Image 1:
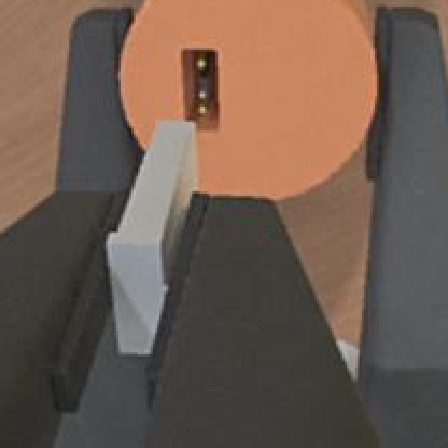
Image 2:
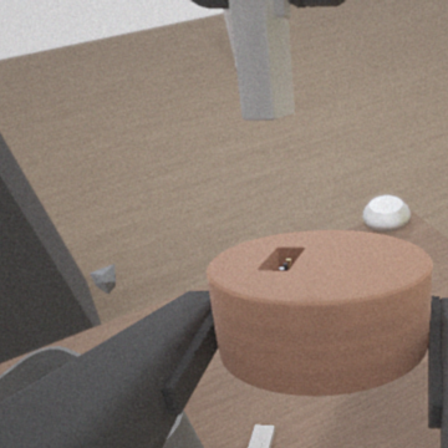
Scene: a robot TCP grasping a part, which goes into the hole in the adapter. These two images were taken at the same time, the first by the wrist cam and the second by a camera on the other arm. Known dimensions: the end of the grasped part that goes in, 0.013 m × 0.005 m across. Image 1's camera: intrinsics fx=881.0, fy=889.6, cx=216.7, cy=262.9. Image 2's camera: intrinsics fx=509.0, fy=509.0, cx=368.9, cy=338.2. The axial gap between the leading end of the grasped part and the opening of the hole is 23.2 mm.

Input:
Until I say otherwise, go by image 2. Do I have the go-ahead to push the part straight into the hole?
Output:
Yes. It's lined up and straight, so push it straight in.
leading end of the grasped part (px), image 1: (179, 164)
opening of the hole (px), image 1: (200, 91)
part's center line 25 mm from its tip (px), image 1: (146, 276)
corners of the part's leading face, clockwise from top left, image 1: (157, 119), (195, 120), (199, 207), (163, 206)
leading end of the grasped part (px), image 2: (270, 117)
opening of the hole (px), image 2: (282, 258)
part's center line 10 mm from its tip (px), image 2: (263, 45)
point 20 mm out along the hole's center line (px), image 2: (272, 139)
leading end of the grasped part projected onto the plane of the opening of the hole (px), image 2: (282, 258)
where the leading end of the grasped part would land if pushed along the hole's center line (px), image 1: (200, 91)
